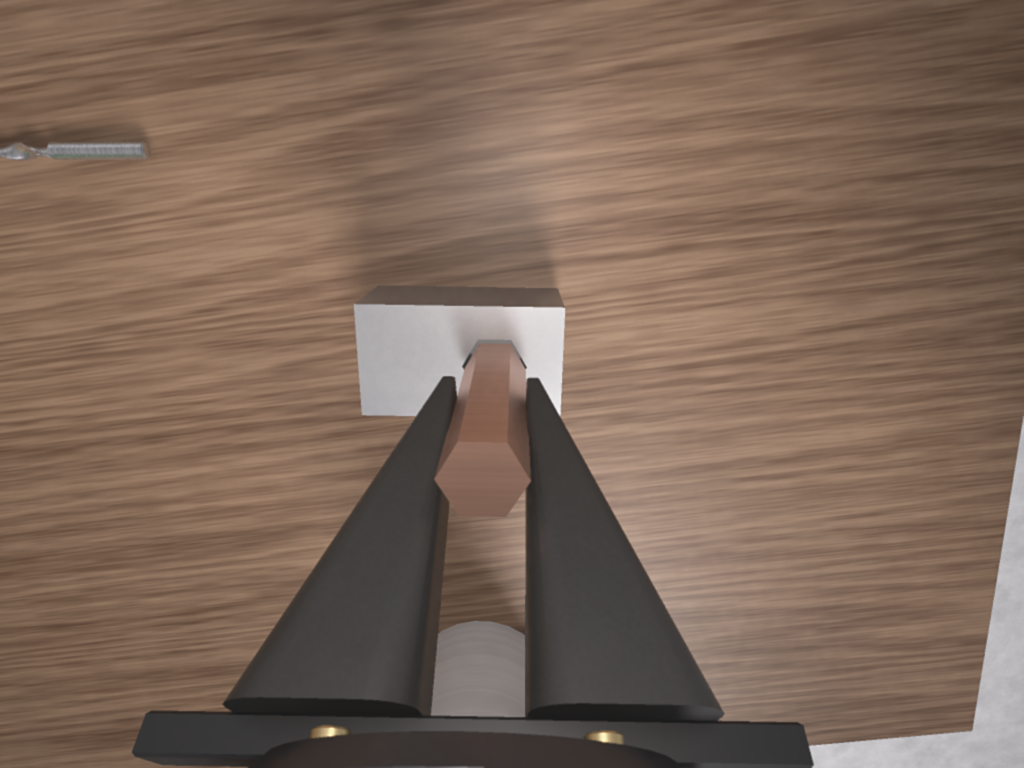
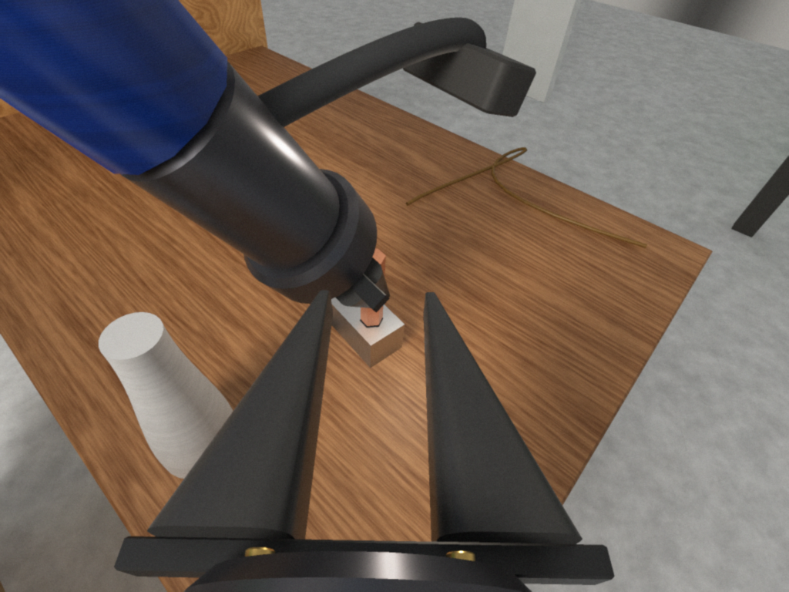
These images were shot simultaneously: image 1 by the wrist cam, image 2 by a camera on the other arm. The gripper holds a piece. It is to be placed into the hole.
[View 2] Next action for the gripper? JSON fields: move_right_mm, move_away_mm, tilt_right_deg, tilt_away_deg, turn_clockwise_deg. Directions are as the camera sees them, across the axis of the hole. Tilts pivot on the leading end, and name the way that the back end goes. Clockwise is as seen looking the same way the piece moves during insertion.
{"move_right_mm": -0.1, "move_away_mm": 0.2, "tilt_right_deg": 0, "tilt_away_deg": 0, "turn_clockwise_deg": 0}

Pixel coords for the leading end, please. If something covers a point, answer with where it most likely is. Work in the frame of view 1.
[495, 369]

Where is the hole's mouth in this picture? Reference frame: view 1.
[494, 366]

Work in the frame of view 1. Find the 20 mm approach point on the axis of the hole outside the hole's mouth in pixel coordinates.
[491, 391]

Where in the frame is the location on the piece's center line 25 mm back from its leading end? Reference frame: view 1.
[491, 402]

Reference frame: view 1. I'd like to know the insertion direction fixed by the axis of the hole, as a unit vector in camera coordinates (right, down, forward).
[0.01, -0.33, 0.94]

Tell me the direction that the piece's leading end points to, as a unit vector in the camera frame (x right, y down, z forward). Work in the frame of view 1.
[0.01, -0.33, 0.94]

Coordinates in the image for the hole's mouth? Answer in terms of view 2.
[371, 319]

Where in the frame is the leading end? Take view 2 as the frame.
[371, 317]

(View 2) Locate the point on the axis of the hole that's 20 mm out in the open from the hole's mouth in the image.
[371, 301]

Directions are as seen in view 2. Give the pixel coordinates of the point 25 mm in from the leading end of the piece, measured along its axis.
[372, 295]

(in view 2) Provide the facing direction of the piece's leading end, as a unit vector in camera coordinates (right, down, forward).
[-0.05, 0.67, 0.74]

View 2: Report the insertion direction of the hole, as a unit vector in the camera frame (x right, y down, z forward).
[-0.05, 0.67, 0.74]

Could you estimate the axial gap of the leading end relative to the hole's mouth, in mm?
1.9

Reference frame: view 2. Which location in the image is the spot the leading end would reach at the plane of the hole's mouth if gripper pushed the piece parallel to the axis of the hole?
[371, 319]

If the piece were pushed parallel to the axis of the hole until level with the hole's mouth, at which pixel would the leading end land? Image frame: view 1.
[495, 367]

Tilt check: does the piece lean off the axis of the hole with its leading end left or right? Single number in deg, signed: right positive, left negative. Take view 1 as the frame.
0
